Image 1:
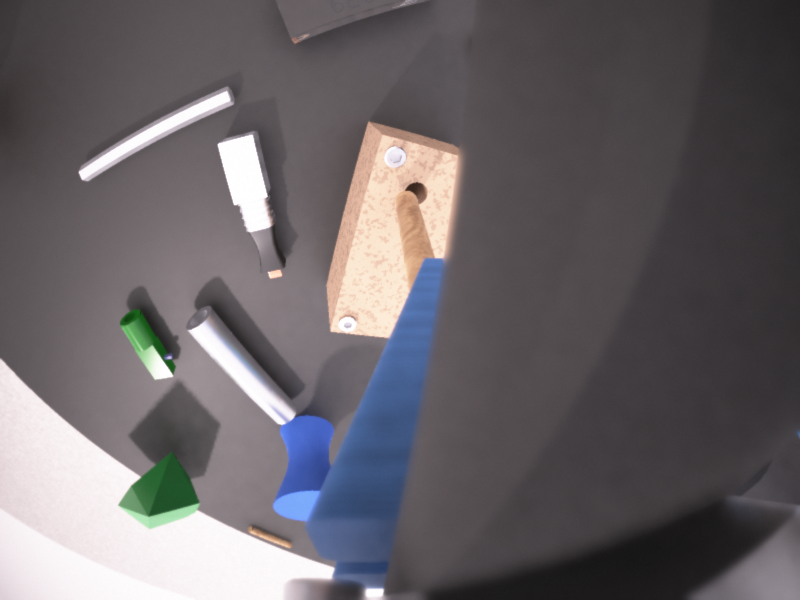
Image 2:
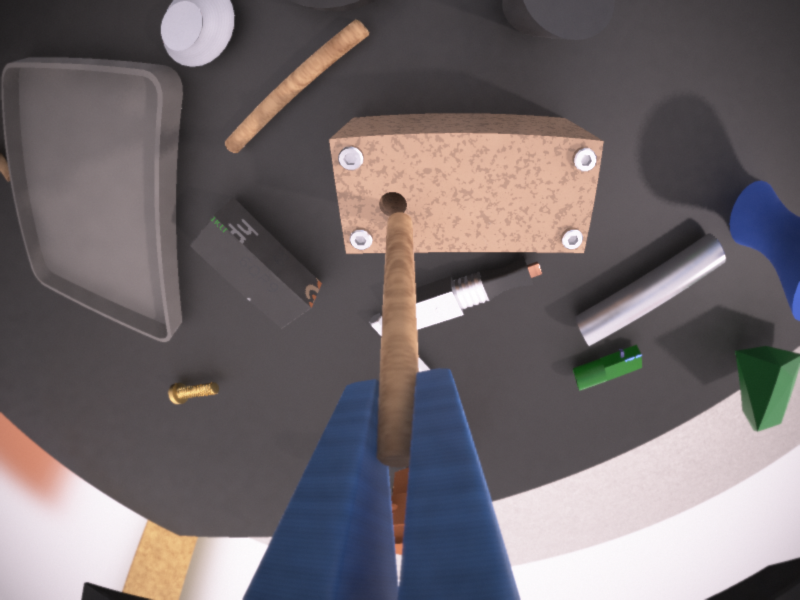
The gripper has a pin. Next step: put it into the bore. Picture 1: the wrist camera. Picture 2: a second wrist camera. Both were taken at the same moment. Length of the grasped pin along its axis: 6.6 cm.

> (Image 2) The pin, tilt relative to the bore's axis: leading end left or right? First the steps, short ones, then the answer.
Leading end at [399, 221]
50 mm back along its center line: [399, 377]
If it were straight, that would be at [376, 355]
The difference has a component of 27.9 px right
At about 5.81 px/mm, that's 27.9 / 5.81 = 4.8 mm
Its rear end leans asin(4.8 / 50) = 6° that way, so its leading end points left
Answer: left
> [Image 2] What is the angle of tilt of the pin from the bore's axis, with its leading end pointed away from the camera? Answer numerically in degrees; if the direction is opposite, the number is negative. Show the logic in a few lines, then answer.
Leading end at [399, 221]
50 mm back along its center line: [399, 377]
If it were straight, that would be at [376, 355]
The difference has a component of 19.2 px away from the camera
At about 3.8 px/mm, that's 19.2 / 3.8 = 5.1 mm
Its rear end leans asin(5.1 / 50) = 6° that way, so its leading end points towards the camera
Answer: -6
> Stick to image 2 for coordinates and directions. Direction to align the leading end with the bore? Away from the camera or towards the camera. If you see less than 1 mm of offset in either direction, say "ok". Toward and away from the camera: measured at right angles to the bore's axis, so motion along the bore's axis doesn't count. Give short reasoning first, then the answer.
Image 2: leading end at [399, 221], bore at [392, 204]
Image 1: leading end at [405, 200], bore at [415, 193]
Let g be the gap along the axis, d the offset away from image 2's camera, and s the offset to the right in image 2
s ≈ 2.8 mm
In image 2 it looks 4.2 mm out along the axis: 0.41 g + 0.91 d - 0.03 s = 4.2
In image 1 it looks -0.2 mm out along the axis: 0.4 g - 0.85 d + 0.34 s = -0.2
Solving: g = 3.6 mm, d = 3.1 mm
Answer: towards
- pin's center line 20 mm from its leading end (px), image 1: [412, 228]
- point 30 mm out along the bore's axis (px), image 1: [445, 231]
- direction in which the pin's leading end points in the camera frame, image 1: [-0.07, -0.57, 0.82]
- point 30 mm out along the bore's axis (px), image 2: [379, 261]
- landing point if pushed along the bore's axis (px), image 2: [400, 216]
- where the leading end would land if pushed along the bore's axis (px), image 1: [403, 196]
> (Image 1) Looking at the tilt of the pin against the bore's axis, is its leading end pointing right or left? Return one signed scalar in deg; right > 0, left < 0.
8
